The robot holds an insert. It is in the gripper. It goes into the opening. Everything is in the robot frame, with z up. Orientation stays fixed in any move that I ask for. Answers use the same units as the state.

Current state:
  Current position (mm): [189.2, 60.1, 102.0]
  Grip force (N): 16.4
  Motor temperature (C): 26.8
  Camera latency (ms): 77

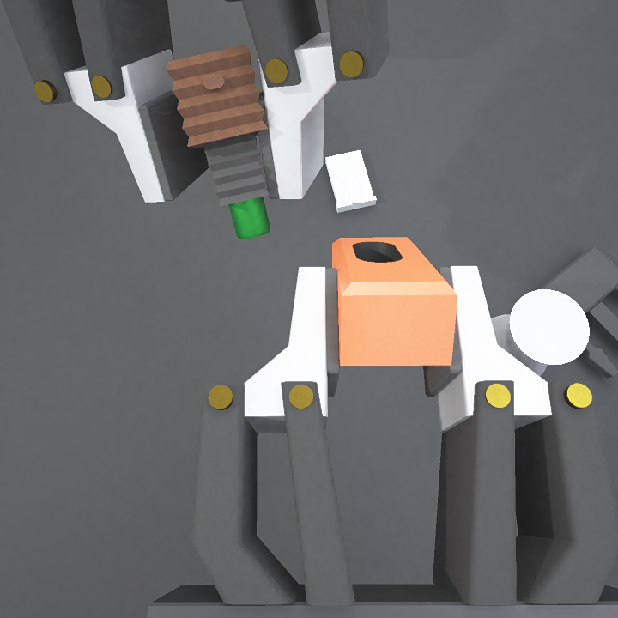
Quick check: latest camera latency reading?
77 ms

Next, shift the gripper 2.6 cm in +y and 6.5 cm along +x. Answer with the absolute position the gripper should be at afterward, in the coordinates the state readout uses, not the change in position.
[254.2, 86.1, 102.0]
